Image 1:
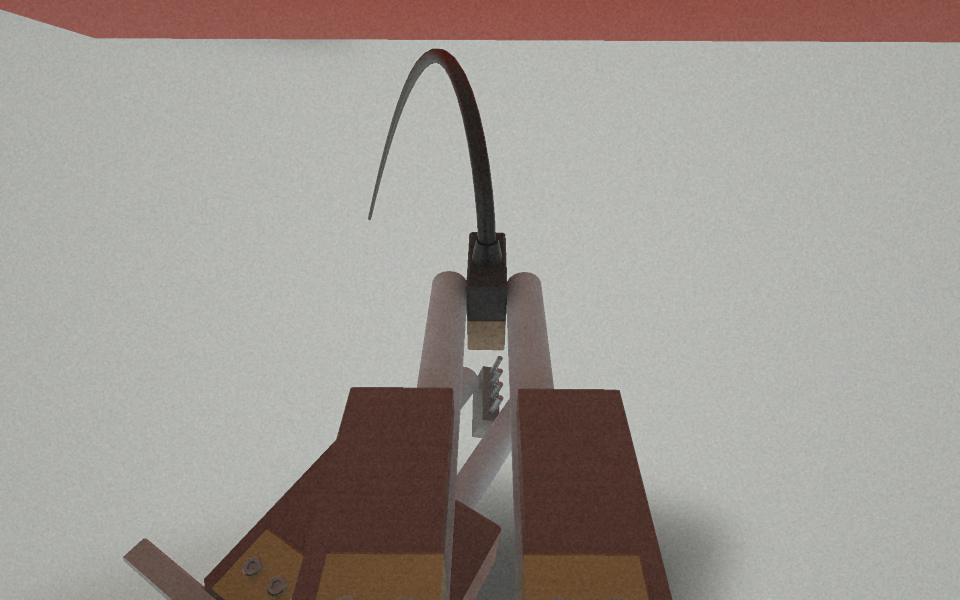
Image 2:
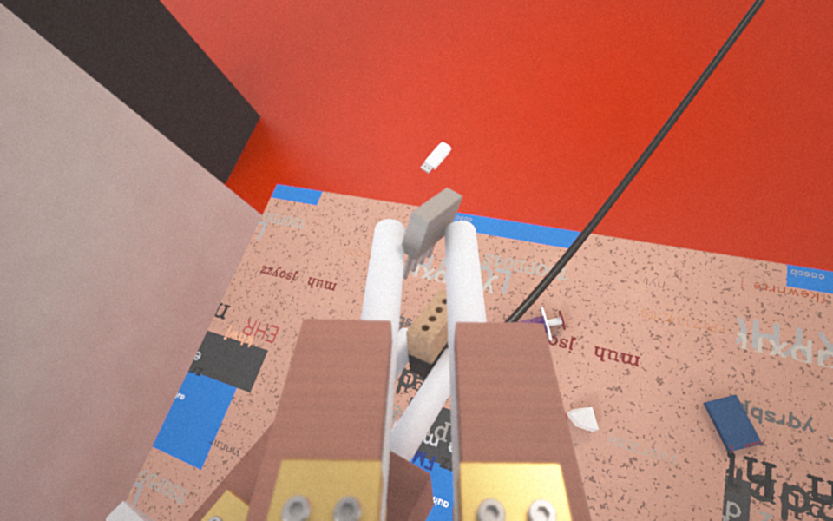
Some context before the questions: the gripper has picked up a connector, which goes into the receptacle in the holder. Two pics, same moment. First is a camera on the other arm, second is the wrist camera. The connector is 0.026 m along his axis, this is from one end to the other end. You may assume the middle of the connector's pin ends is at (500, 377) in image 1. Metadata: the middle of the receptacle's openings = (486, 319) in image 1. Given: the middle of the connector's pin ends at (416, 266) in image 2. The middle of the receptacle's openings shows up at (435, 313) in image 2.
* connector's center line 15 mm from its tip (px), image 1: (488, 397)
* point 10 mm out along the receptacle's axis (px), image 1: (486, 341)
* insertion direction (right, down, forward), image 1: [0.02, -0.73, -0.68]
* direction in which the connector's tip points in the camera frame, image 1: [0.28, -0.60, -0.75]
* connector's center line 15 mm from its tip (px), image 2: (428, 231)
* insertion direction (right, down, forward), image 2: [0.03, 0.76, 0.65]
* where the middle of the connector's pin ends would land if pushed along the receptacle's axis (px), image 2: (419, 314)
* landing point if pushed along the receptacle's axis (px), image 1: (502, 327)

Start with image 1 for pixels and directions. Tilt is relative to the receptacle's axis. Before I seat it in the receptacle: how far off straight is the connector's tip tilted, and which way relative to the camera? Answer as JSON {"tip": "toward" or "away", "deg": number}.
{"tip": "toward", "deg": 8}

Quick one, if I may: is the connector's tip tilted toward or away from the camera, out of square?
Toward

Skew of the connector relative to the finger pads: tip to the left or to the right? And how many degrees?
14° right

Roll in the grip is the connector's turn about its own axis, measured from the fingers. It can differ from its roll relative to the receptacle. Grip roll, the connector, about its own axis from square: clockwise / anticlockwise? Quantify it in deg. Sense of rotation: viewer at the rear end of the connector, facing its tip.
31° clockwise

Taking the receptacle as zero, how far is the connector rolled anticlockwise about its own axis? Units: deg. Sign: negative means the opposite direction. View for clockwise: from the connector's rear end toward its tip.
-1

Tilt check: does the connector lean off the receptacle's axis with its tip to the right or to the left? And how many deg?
15° right

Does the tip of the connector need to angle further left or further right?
Further left

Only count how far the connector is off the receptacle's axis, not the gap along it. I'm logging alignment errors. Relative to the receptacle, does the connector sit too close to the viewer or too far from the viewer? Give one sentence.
It sits too close to the viewer.

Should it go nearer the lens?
No
